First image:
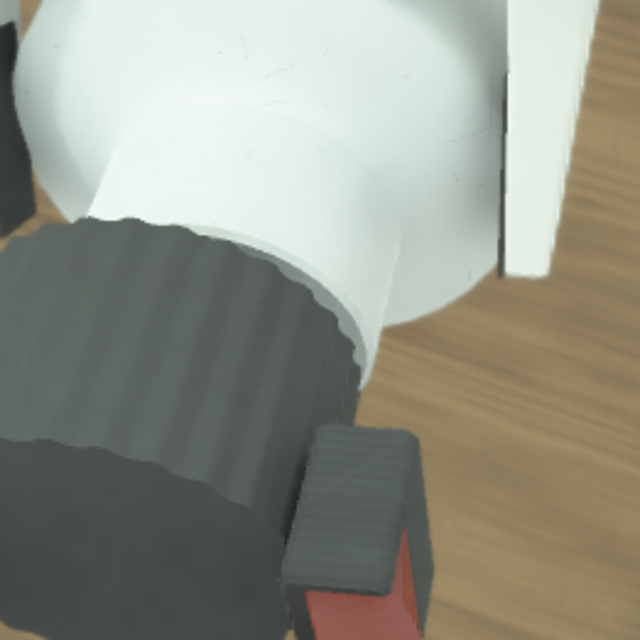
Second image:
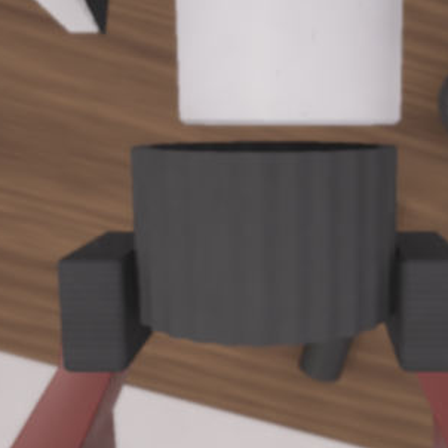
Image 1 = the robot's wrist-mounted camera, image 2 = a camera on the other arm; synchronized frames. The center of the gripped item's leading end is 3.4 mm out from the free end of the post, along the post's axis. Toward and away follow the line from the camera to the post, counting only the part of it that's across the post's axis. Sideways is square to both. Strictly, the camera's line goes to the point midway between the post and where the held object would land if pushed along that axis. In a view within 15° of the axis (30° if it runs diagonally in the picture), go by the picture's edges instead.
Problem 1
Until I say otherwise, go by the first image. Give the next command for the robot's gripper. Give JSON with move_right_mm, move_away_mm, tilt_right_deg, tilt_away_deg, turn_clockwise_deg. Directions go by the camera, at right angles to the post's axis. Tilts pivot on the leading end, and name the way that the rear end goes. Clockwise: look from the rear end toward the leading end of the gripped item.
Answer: {"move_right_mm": 3.9, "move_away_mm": -0.2, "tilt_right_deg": 0, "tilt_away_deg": 0, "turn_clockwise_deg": 0}
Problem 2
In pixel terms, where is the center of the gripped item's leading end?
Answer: (171, 352)
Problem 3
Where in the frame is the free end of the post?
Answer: (217, 337)
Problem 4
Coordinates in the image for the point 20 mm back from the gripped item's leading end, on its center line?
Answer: (114, 517)
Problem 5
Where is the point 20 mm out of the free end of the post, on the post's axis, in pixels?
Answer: (166, 498)
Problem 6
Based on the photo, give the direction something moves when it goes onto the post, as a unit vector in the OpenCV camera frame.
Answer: [0.08, -0.78, 0.62]
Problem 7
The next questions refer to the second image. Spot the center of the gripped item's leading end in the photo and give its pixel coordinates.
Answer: (265, 145)
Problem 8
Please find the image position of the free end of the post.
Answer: (290, 123)
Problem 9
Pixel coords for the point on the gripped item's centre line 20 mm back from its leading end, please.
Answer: (266, 276)
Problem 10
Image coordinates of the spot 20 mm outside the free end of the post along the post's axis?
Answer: (291, 253)
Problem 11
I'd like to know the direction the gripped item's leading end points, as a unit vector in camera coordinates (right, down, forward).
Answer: [0.00, -0.99, -0.17]
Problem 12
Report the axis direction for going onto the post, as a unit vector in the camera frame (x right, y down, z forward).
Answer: [0.00, -0.99, -0.17]
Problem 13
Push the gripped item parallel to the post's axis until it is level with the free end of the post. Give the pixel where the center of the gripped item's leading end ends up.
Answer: (265, 123)
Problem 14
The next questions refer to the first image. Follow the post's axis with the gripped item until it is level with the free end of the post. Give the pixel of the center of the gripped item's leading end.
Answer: (179, 327)
